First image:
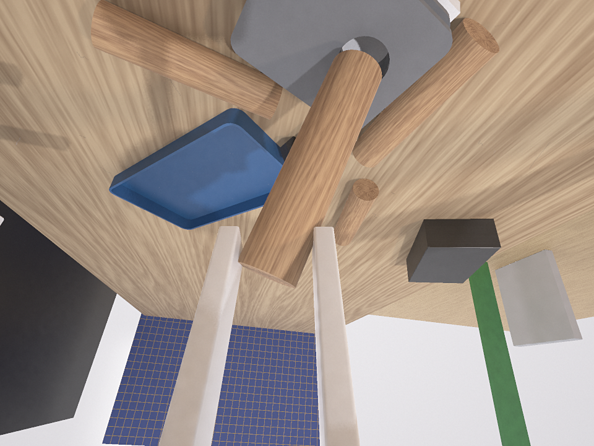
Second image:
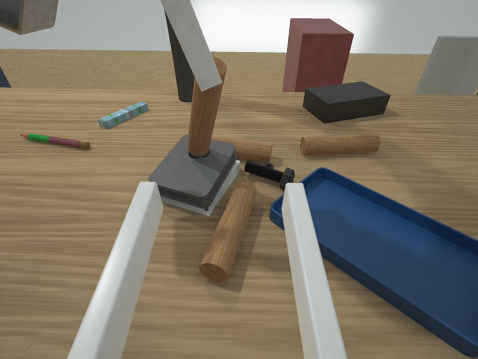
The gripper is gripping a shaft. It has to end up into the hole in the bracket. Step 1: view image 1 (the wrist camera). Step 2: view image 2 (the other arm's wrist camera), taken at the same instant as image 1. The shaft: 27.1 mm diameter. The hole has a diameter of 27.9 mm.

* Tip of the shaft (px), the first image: x=356, y=72
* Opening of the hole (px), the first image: x=362, y=63
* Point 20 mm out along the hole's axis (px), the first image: x=359, y=85
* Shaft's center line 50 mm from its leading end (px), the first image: x=321, y=151
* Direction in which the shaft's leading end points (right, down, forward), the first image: [0.39, -0.88, 0.27]
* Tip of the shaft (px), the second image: x=198, y=147
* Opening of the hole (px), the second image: x=199, y=151
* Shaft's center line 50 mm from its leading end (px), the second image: x=203, y=117
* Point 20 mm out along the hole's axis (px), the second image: x=196, y=139
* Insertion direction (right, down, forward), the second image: [0.05, 0.68, 0.73]
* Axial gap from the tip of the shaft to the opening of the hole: 9.3 mm
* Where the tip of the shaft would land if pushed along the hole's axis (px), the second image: x=199, y=153
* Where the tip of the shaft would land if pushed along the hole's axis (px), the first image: x=358, y=63
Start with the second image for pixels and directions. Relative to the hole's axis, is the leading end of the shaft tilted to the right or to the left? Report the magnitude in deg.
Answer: Left, 14°
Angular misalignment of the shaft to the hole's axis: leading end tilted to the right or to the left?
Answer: Left
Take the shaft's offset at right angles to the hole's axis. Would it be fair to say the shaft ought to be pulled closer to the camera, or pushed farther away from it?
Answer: pushed
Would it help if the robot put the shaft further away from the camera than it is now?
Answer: Yes
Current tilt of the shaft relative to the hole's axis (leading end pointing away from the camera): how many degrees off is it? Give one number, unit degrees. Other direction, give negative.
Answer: 12
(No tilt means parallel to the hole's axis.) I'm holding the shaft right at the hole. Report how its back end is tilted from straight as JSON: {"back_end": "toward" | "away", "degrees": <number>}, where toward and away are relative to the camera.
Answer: {"back_end": "toward", "degrees": 12}
